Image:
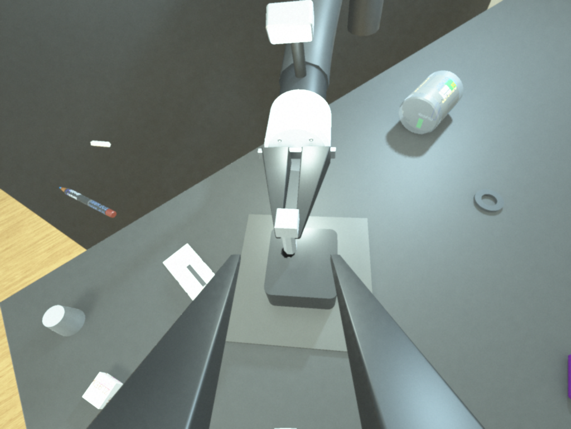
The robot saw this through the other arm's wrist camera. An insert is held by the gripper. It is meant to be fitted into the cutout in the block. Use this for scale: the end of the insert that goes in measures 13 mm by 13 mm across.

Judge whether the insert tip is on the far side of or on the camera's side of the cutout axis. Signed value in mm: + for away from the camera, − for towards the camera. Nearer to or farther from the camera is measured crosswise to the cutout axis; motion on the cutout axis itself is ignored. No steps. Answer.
-1
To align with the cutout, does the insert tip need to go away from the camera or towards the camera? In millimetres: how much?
away, 1 mm
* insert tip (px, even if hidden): (290, 248)
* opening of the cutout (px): (288, 251)
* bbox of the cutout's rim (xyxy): [281, 245, 294, 257]
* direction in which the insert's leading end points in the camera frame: [0.07, 0.54, 0.84]
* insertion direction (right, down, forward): [0.08, 0.55, 0.83]
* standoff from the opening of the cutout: 8 mm
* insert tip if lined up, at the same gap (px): (287, 248)
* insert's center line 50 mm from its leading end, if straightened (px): (287, 223)
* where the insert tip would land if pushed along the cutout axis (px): (291, 252)
